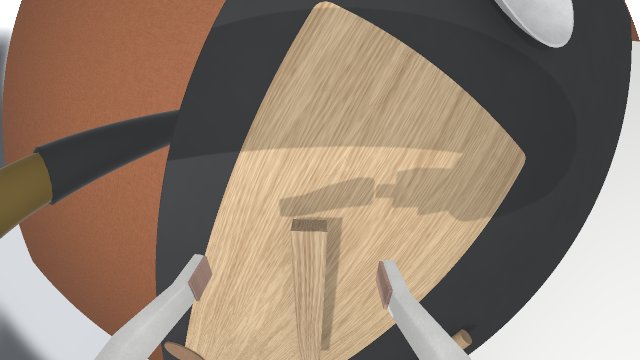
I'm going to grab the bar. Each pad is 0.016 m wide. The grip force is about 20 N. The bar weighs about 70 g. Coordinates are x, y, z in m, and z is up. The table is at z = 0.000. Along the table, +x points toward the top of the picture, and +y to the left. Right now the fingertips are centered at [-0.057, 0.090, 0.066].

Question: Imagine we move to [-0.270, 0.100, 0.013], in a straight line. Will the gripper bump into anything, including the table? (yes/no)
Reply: no

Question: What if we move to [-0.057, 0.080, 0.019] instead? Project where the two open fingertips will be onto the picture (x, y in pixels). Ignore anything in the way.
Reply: [243, 227] and [376, 228]

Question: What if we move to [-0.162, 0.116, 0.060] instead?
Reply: [219, 337] and [329, 346]

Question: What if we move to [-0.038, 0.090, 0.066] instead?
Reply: [202, 240] and [381, 245]

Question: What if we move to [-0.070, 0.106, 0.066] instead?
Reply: [194, 275] and [349, 285]

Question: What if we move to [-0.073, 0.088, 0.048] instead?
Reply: [226, 265] and [371, 268]

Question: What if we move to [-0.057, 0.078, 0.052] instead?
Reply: [232, 253] and [390, 255]

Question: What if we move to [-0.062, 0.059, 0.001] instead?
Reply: [273, 221] and [394, 221]

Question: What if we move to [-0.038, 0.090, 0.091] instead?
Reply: [183, 267] and [393, 276]
